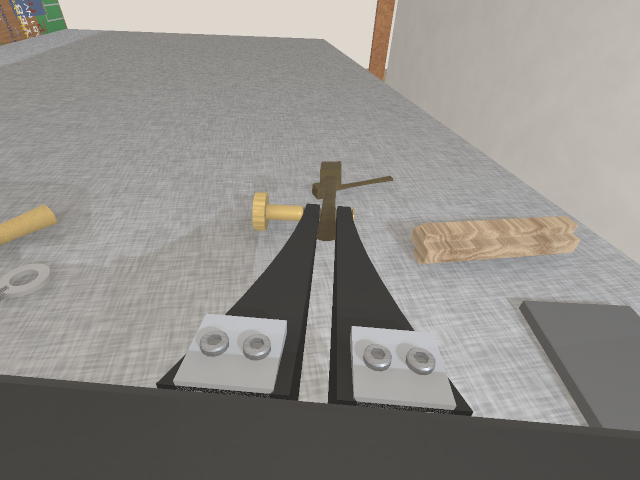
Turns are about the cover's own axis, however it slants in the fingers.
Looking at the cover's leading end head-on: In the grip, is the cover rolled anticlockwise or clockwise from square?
Clockwise
